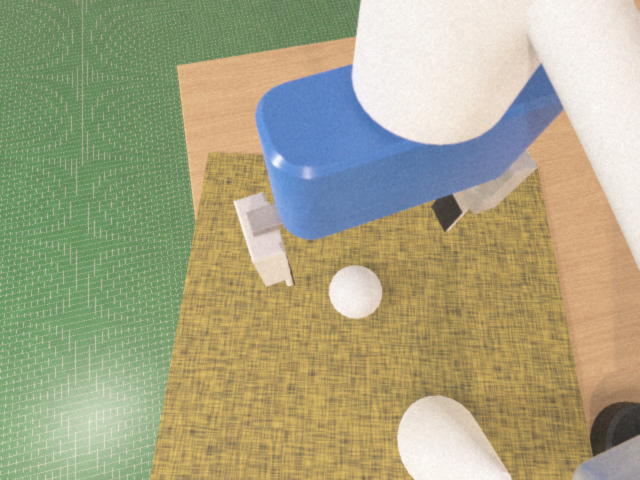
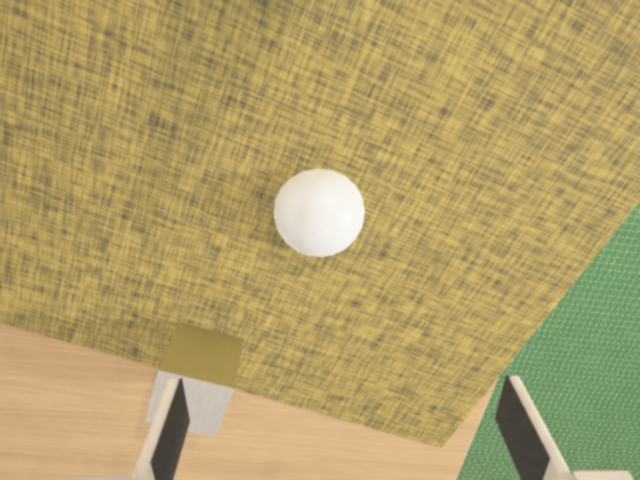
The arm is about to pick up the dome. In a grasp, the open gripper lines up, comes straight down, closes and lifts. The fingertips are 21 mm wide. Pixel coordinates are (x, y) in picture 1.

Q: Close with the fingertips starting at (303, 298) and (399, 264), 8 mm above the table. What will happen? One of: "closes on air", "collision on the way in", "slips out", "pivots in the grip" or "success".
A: success
